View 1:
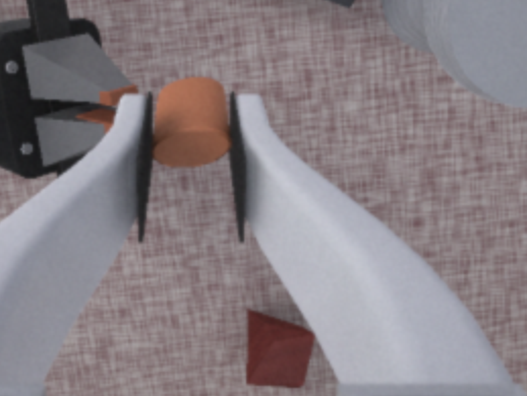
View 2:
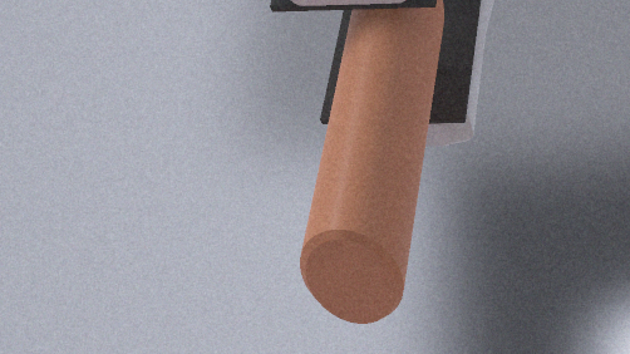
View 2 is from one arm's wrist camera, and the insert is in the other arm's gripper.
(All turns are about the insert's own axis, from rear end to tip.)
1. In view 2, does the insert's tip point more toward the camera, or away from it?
Toward

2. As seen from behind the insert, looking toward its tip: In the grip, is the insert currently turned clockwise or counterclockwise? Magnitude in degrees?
Counterclockwise, 9°
